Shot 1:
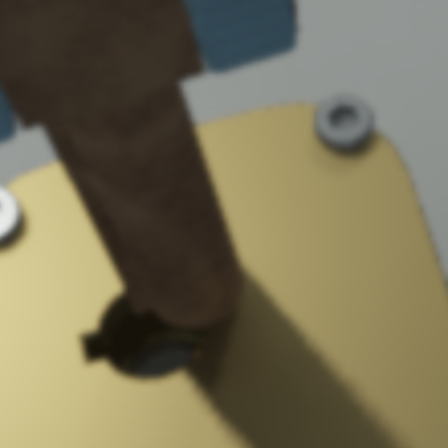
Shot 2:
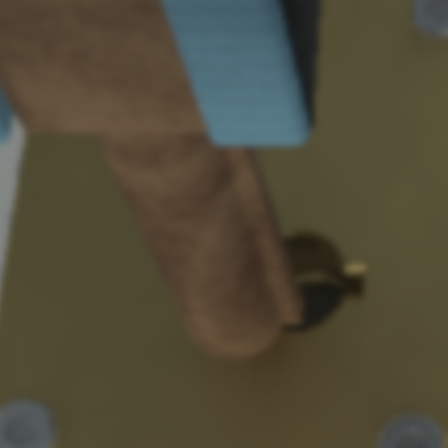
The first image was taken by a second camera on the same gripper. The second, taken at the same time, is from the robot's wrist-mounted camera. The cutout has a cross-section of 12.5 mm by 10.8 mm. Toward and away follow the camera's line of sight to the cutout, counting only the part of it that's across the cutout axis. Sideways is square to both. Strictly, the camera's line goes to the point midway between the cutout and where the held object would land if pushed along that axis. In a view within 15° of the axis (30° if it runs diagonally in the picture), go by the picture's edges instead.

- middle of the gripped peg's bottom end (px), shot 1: (195,282)
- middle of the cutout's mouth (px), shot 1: (150,330)
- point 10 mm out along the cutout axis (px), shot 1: (135,291)
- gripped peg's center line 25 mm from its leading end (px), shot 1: (155,184)
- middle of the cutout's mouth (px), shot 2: (294,280)
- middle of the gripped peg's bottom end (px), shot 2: (235,312)
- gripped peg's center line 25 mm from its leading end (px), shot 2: (195,212)
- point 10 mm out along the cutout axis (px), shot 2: (279,246)
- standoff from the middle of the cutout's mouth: 0.04 cm
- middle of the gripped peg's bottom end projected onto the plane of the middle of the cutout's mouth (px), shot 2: (236,313)
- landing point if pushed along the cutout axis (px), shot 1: (195,283)
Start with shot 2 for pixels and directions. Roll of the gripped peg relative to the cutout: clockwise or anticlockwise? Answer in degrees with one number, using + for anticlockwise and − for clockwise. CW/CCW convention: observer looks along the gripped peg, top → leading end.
3
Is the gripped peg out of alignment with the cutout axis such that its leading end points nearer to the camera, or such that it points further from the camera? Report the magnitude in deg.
2° nearer
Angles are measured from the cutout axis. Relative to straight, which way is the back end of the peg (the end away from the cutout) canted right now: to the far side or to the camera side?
Far side
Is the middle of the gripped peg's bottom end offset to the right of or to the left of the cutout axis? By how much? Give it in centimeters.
0.70 cm left
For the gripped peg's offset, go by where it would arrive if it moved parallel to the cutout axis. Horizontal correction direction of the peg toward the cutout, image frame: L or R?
R
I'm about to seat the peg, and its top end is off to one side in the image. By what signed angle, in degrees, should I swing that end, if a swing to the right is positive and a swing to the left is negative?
-3°
